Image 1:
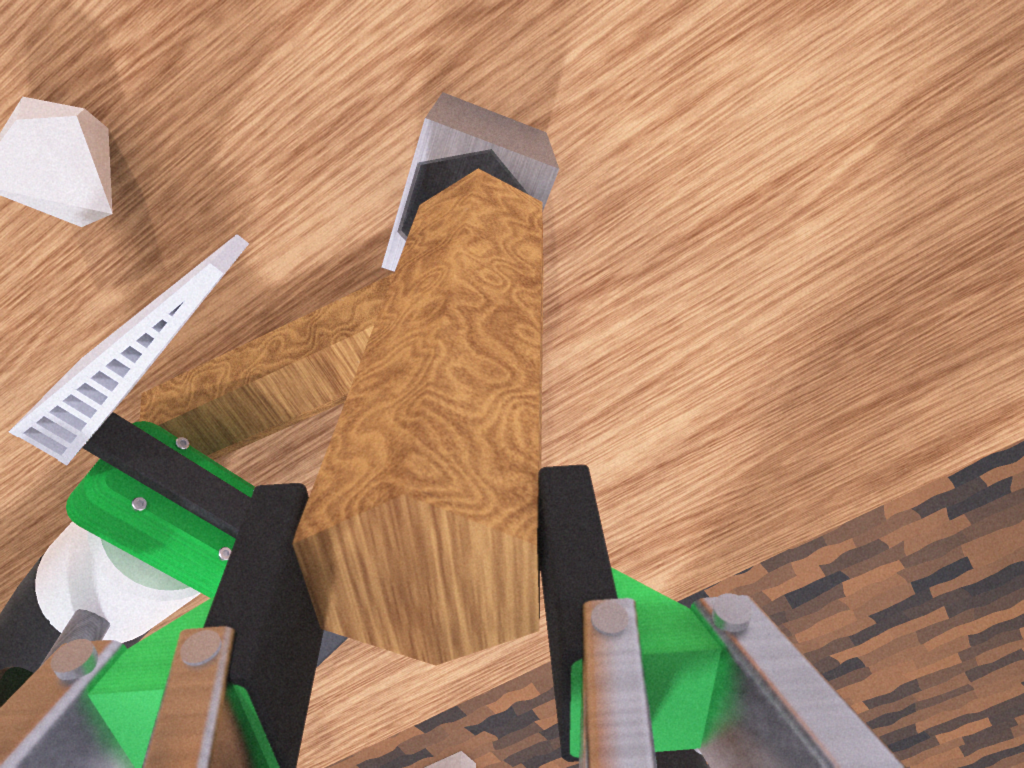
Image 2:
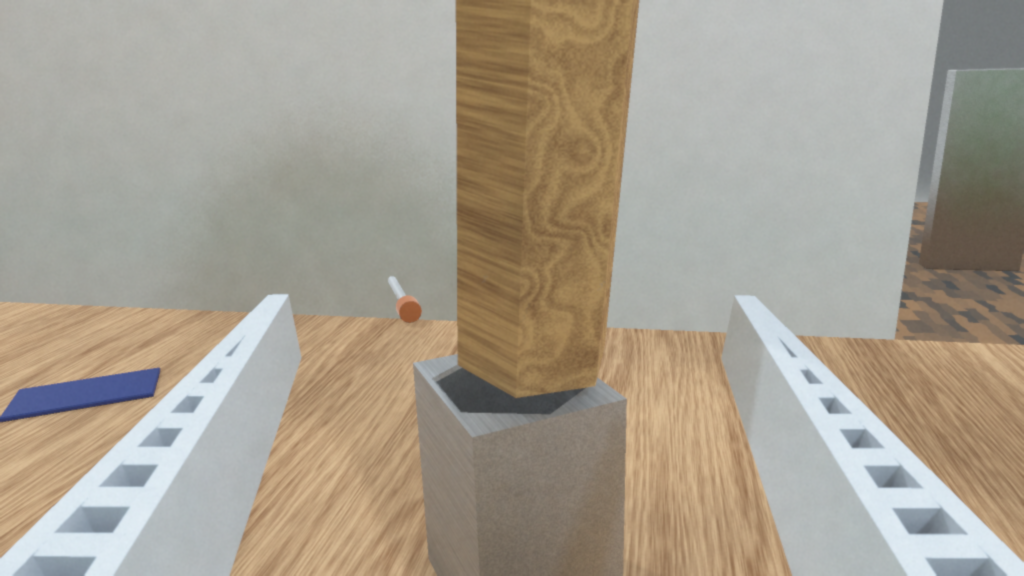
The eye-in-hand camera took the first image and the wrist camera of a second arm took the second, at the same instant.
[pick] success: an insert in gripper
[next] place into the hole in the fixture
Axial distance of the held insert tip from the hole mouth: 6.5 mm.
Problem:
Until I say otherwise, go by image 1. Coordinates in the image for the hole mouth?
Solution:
[467, 219]
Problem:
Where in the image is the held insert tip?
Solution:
[483, 236]
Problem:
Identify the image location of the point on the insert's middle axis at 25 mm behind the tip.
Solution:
[476, 276]
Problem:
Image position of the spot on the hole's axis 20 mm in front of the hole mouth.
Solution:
[464, 239]
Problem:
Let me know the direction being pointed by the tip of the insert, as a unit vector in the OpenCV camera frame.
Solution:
[0.04, -0.59, 0.80]
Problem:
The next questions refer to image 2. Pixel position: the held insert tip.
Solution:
[533, 355]
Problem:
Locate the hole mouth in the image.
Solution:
[512, 379]
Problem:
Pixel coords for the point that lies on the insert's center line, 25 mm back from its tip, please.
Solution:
[537, 269]
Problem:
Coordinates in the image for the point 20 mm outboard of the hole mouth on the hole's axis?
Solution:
[510, 309]
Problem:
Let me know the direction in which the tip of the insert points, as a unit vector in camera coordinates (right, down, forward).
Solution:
[-0.03, 0.90, 0.43]
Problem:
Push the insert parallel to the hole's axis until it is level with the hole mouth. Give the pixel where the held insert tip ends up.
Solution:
[533, 377]
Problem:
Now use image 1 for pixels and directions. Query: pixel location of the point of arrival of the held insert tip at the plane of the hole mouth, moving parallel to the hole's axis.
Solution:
[483, 230]
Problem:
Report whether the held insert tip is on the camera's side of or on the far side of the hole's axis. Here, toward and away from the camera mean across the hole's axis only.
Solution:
far side
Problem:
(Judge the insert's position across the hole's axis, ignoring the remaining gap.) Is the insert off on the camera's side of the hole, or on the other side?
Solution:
the other side
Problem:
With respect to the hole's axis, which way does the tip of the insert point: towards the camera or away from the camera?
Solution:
towards
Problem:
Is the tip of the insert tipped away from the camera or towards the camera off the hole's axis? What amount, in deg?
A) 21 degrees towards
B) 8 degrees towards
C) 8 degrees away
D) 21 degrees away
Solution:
B
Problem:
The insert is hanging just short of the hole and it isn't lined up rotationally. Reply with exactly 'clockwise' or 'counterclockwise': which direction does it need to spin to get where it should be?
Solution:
clockwise
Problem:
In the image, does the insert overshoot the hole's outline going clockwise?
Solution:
No.
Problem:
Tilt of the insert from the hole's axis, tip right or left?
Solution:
right
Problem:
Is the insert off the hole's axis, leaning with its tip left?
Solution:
no
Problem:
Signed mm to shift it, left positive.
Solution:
5.2 mm
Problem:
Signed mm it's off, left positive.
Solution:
-5.2 mm
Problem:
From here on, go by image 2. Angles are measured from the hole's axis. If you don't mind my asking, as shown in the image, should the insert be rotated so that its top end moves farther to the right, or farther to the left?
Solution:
Its top end should move 3° farther to the left.
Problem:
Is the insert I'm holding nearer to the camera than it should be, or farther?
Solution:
It's farther than it should be.
